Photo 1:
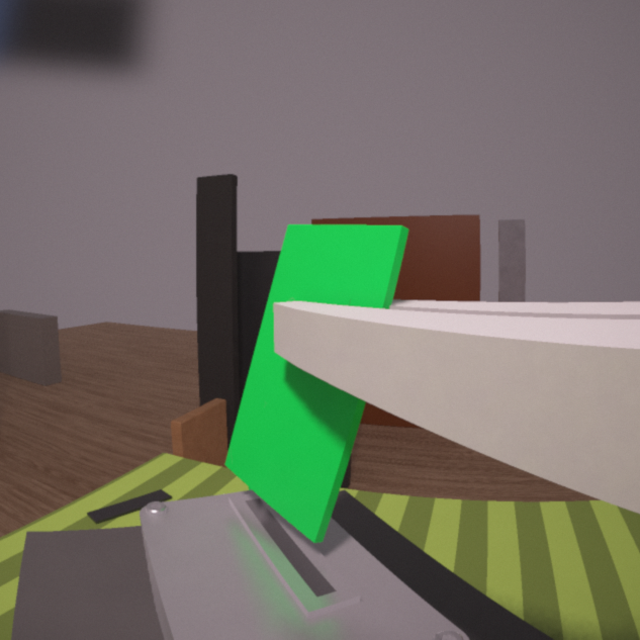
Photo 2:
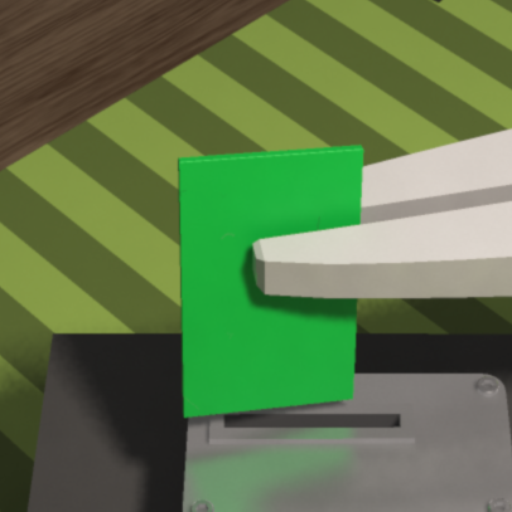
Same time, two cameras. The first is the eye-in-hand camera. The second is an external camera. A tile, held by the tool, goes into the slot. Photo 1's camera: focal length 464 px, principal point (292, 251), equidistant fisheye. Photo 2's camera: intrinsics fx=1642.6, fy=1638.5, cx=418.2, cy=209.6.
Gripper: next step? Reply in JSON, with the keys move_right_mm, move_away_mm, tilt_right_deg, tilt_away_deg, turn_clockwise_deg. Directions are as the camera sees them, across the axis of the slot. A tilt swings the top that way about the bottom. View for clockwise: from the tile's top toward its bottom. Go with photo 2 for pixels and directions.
{"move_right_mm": 12.6, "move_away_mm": -0.3, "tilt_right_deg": -1, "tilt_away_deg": -16, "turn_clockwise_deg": 11}
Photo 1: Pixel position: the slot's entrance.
(283, 540)
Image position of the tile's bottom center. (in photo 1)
(267, 500)
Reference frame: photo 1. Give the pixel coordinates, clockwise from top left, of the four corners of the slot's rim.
(244, 500), (259, 498), (336, 591), (317, 597)
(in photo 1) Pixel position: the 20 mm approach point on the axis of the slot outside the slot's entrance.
(282, 478)
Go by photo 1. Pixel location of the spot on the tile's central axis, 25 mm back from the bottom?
(288, 422)
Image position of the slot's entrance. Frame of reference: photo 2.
(312, 420)
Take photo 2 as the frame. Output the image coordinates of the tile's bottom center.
(268, 406)
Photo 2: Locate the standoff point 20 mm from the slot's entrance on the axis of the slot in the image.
(313, 377)
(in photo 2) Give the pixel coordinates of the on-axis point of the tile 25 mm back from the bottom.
(269, 333)
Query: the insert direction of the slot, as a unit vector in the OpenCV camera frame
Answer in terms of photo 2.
[-0.06, 0.70, 0.71]
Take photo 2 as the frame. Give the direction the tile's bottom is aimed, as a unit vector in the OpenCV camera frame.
[-0.05, 0.87, 0.49]
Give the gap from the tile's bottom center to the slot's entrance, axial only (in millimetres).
6.7
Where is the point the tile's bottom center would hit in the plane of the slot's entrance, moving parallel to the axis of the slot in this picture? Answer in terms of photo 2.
(269, 420)
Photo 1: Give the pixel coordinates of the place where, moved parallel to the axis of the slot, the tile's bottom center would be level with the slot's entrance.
(267, 518)
